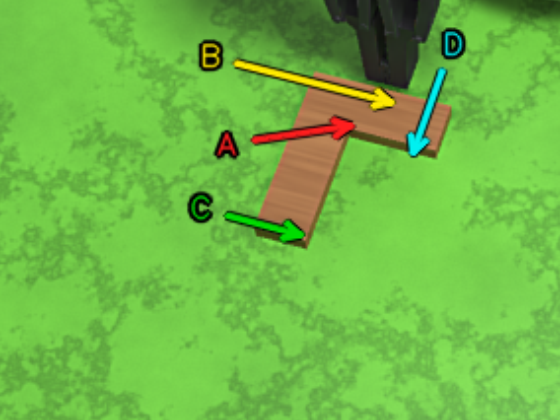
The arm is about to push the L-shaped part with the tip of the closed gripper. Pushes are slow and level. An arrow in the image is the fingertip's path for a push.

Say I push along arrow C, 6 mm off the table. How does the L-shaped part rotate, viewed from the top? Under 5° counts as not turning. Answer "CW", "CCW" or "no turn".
CCW
